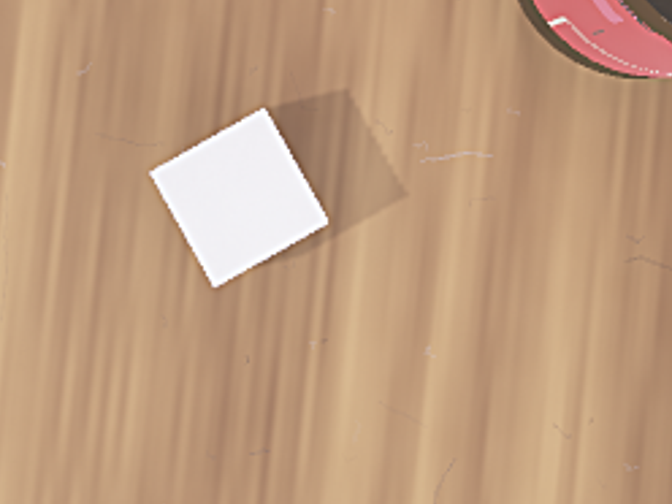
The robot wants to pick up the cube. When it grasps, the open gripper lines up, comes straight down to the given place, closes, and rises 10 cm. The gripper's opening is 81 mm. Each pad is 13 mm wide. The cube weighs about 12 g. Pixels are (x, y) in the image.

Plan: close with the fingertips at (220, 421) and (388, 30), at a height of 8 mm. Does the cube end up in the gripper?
No.
